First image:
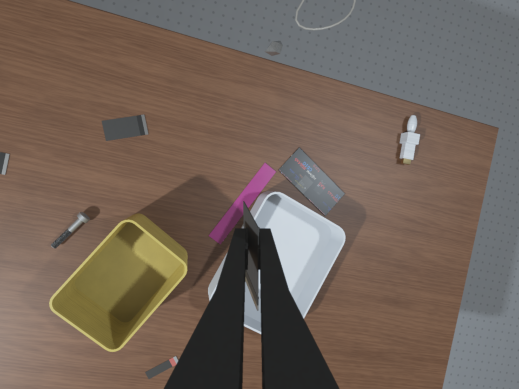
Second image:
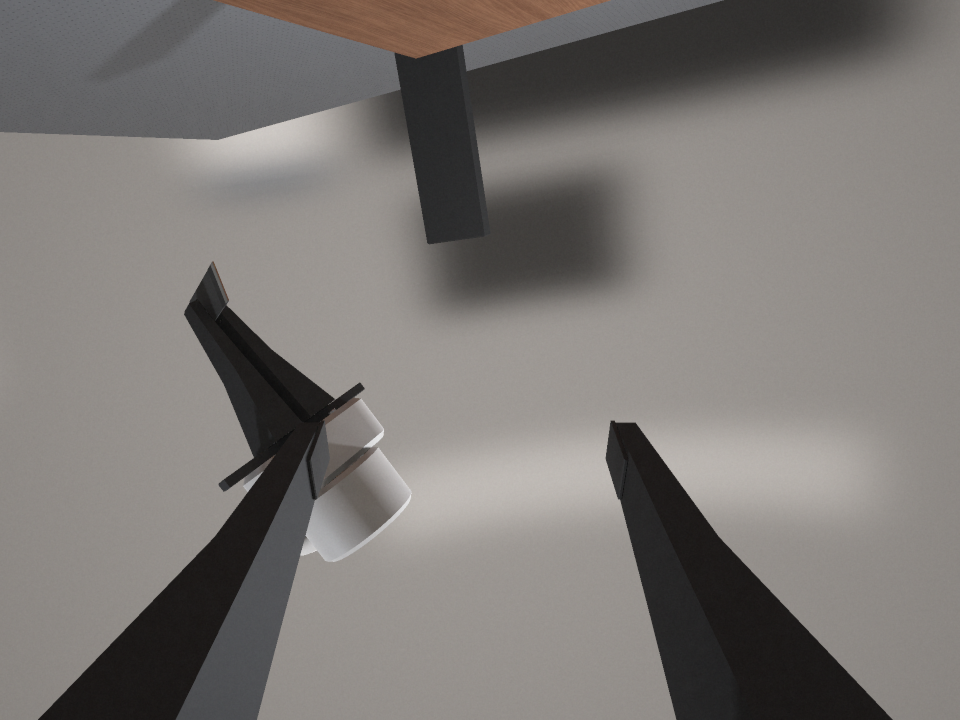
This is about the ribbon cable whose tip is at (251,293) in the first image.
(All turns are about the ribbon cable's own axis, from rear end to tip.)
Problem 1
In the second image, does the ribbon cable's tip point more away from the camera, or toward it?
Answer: Toward

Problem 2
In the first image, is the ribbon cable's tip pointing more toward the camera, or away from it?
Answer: Away

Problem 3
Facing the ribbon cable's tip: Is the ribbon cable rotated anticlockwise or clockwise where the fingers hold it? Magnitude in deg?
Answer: 17 degrees clockwise
